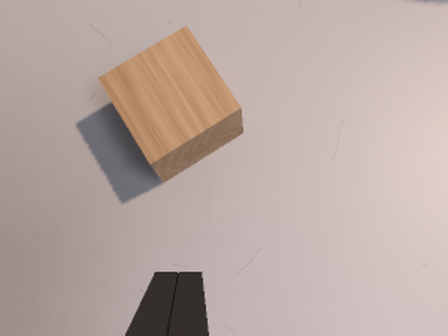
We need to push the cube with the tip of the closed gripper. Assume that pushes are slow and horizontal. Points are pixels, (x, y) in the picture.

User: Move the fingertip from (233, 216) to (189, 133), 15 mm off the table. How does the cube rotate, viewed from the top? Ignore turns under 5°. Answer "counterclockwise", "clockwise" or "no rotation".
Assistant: no rotation
